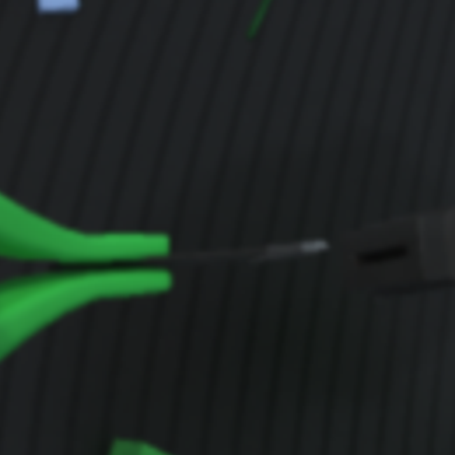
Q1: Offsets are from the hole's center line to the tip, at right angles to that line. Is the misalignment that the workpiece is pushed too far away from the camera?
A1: Yes
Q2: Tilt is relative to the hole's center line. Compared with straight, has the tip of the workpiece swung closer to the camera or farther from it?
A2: closer
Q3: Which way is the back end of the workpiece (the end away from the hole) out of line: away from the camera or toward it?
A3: Away from the camera
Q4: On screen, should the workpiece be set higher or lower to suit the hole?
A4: lower
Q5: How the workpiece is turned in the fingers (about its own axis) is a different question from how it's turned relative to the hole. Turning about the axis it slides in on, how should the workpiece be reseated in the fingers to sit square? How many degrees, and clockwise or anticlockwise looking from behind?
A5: 7 degrees clockwise
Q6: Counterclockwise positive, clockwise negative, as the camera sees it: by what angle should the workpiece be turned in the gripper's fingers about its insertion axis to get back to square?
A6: -7°
